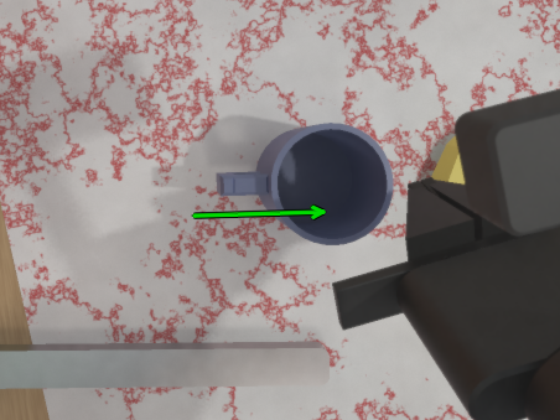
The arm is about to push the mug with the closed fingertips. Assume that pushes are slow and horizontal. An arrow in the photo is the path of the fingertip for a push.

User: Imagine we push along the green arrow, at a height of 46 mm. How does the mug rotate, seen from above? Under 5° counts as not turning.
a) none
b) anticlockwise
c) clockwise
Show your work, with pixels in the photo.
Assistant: The push goes from (194, 215) to (322, 211).
In the photo, it goes mostly right.
The center of mass is at (305, 180). Projected to the push's height, it's at (309, 181).
The push's line passes below the center of mass.
Pushing right, below the center of mass, turns it counterclockwise.
Answer: b
